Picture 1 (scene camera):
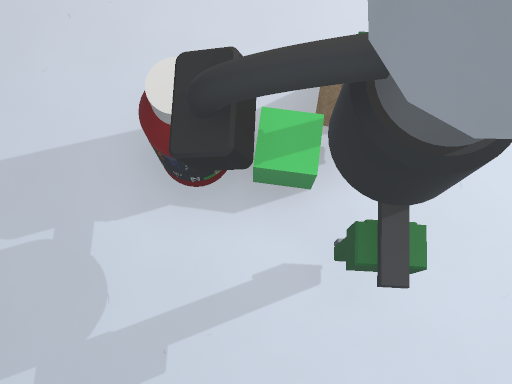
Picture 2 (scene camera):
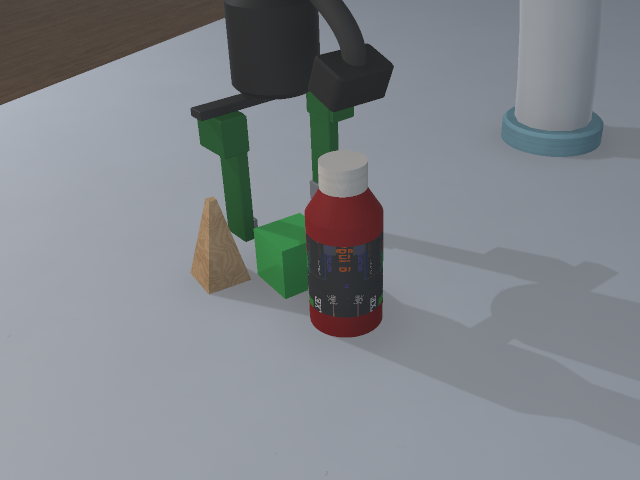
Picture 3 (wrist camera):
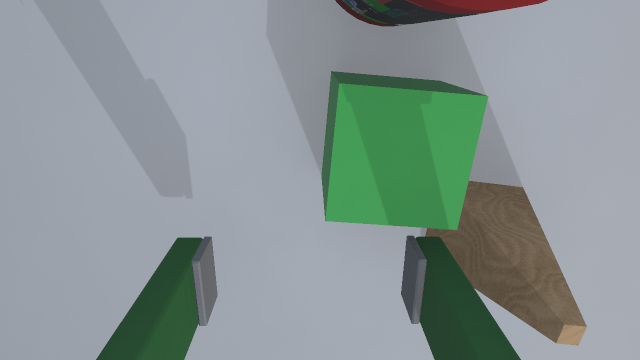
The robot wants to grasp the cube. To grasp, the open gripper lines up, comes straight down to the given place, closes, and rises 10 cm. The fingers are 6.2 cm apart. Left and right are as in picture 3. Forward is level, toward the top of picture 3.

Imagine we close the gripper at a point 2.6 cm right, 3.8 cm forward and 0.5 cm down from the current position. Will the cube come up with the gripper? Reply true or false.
true
